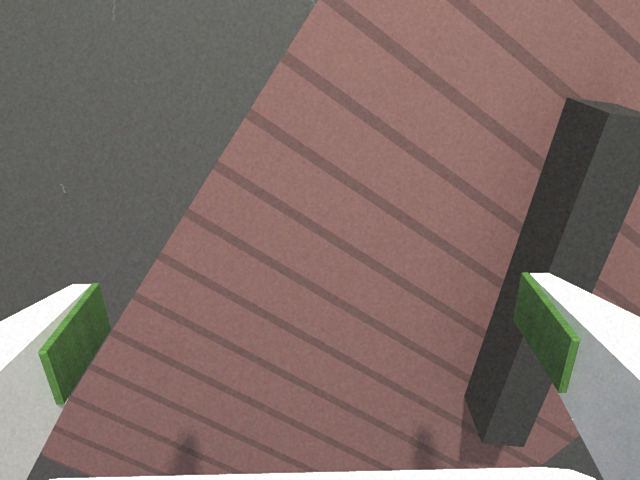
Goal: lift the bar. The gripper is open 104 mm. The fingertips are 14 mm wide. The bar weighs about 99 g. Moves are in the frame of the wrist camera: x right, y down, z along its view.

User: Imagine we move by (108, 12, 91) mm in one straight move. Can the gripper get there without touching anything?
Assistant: Yes.
